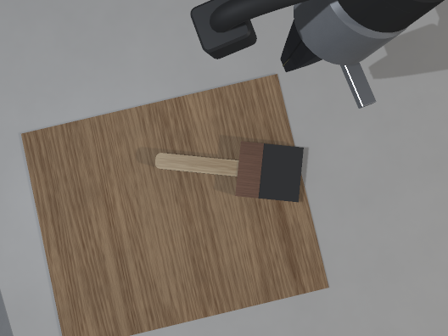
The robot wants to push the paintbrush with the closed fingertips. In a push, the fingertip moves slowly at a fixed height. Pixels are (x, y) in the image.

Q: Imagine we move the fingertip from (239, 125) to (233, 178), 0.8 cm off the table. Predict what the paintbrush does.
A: It slides, and turns counterclockwise by about 25° (seen from above).
